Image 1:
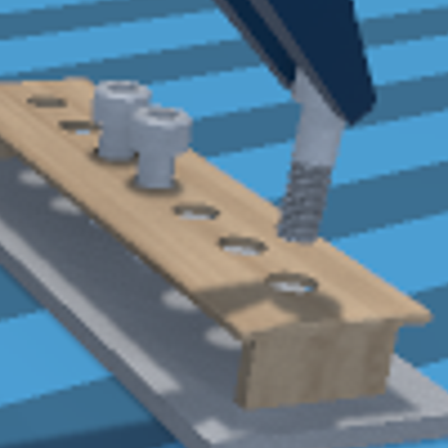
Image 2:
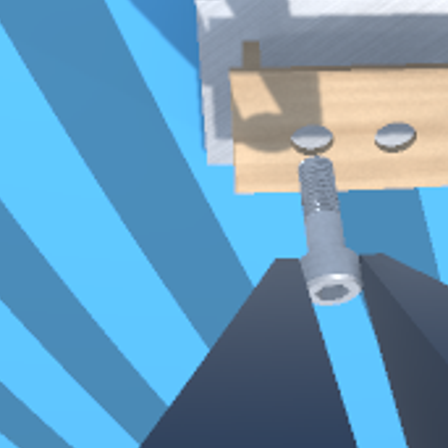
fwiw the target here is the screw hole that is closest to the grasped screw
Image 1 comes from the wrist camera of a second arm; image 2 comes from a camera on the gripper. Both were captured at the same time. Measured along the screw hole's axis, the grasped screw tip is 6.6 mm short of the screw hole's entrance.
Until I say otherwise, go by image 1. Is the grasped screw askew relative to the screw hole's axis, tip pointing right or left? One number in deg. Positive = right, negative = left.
-4
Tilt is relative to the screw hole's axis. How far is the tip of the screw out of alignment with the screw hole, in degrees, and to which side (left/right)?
4 degrees, left
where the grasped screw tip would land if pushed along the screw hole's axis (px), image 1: (287, 282)
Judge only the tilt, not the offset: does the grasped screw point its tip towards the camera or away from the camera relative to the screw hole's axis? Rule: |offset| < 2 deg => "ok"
towards
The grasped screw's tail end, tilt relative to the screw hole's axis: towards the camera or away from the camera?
away
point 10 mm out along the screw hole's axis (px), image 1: (303, 213)
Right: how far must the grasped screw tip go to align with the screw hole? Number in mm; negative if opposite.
0.6
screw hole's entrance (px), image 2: (312, 140)
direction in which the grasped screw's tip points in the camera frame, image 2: [-0.08, -0.69, 0.72]
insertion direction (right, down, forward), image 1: [-0.04, 0.88, 0.48]
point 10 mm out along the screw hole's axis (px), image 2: (316, 184)
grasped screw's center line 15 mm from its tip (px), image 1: (320, 129)
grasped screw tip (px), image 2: (315, 166)
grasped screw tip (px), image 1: (295, 237)
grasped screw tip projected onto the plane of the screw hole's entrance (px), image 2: (312, 137)
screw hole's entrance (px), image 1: (292, 282)
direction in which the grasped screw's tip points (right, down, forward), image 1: [-0.13, 0.90, 0.41]
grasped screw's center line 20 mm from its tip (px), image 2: (329, 271)
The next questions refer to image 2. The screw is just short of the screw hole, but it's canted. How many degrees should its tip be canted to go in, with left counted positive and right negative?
-2°
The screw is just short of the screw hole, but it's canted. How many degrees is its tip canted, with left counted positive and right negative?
+2°
